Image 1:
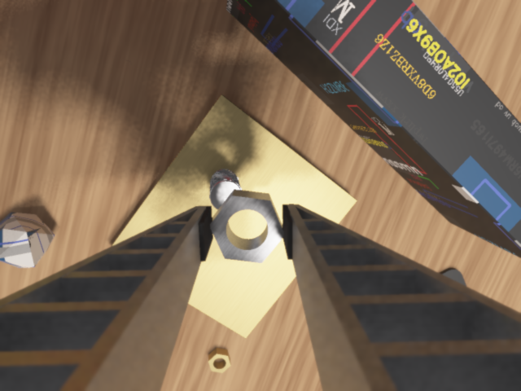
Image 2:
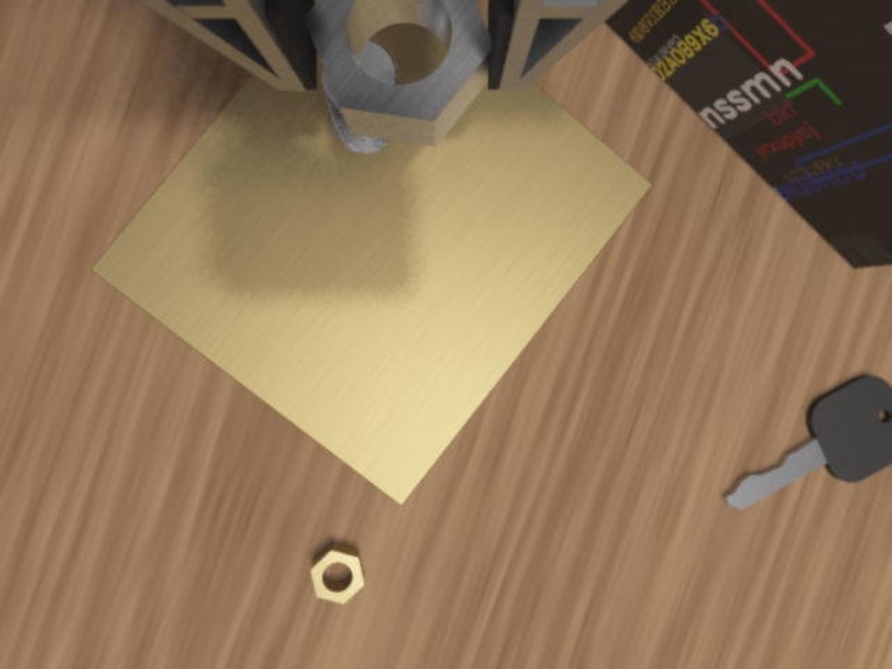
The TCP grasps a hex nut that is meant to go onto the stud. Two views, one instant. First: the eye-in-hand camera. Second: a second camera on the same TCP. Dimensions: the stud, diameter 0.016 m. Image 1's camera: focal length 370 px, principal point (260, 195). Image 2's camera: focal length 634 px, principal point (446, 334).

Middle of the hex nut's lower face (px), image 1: (247, 220)
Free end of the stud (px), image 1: (226, 196)
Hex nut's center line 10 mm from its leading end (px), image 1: (247, 227)
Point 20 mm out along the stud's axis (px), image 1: (227, 207)
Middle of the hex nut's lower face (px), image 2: (404, 69)
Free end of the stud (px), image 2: (360, 75)
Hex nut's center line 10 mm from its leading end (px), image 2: (400, 42)
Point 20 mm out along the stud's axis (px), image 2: (355, 30)
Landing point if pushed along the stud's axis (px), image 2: (401, 106)
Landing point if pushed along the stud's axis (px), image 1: (244, 208)
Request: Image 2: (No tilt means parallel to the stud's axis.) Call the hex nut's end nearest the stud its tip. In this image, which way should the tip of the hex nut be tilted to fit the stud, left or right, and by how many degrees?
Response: Left, 6 degrees
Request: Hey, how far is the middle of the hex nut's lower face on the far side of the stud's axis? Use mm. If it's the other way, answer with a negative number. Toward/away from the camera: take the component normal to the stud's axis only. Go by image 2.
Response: -6.1
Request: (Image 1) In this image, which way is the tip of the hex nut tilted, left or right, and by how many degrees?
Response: Right, 6 degrees
